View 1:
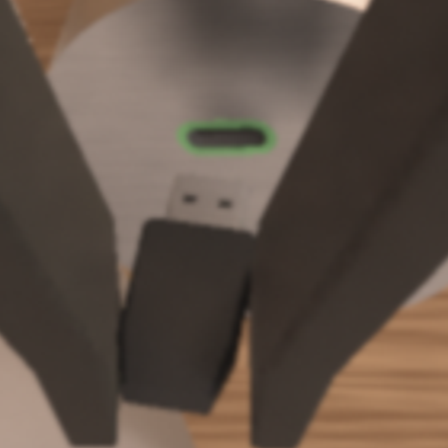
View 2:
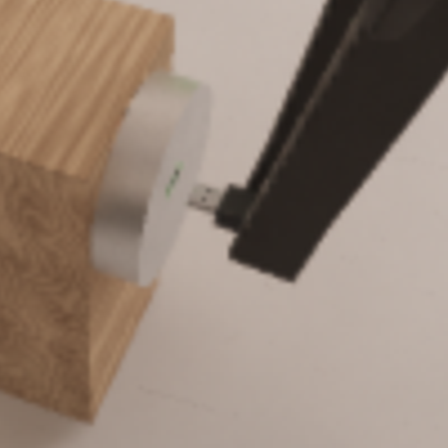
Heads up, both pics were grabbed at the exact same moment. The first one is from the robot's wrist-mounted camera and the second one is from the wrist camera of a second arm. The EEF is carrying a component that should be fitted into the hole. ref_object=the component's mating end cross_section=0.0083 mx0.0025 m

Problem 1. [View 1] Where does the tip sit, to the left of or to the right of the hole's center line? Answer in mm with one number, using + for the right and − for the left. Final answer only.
0
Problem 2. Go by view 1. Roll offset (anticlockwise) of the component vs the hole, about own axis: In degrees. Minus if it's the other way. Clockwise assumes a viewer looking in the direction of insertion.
-14
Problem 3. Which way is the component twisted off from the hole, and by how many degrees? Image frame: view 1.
Clockwise, 14°
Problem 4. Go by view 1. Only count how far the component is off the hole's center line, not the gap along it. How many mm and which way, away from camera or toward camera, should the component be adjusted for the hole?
2 mm toward the camera.
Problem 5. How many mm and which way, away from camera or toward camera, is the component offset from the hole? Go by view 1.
2 mm away from the camera.
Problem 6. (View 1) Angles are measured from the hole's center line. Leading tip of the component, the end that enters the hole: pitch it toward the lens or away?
Away
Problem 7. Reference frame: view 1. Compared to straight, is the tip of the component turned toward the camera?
Yes
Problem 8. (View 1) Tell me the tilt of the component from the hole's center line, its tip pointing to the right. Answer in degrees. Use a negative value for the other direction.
-1
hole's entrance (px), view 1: [226, 137]
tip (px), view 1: [213, 183]
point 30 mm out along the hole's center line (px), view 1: [168, 370]
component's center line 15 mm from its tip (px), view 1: [187, 302]
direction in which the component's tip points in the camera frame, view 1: [0.17, -0.86, 0.48]
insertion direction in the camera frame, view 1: [0.19, -0.83, 0.52]
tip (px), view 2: [191, 193]
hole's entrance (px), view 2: [173, 180]
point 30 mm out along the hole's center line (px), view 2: [298, 218]
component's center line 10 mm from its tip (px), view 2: [233, 208]
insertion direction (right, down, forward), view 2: [-0.93, -0.26, 0.25]
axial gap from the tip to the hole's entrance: 5 mm
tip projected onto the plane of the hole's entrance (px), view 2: [171, 187]
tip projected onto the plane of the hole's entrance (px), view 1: [221, 149]
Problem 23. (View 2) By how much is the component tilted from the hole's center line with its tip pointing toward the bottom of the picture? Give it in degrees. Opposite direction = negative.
-2
